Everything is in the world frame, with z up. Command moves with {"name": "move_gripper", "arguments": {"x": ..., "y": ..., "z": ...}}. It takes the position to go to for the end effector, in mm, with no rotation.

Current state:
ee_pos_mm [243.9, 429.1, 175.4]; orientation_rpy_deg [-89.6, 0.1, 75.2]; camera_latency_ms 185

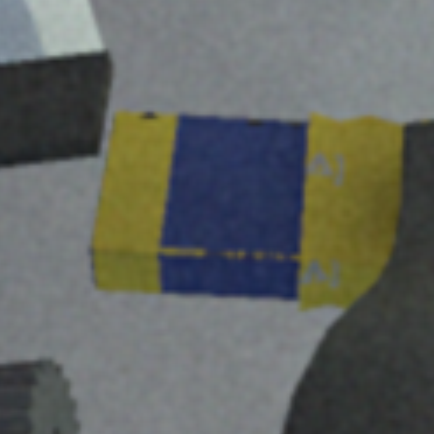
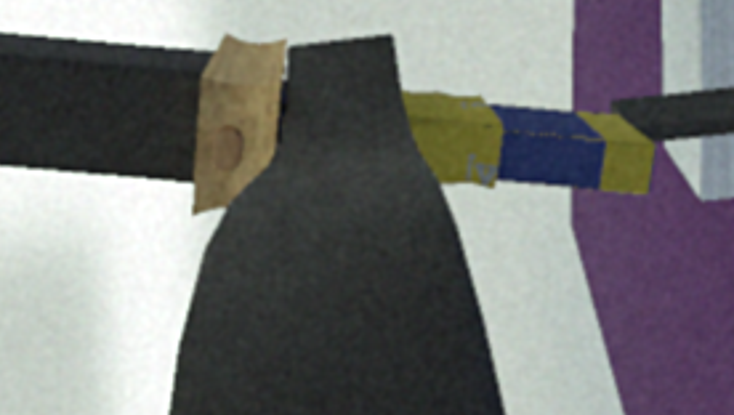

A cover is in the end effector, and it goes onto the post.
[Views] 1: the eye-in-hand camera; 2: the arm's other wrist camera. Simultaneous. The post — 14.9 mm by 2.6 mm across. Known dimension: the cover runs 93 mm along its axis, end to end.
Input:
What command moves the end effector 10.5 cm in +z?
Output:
{"name": "move_gripper", "arguments": {"x": 243.9, "y": 429.1, "z": 280.4}}
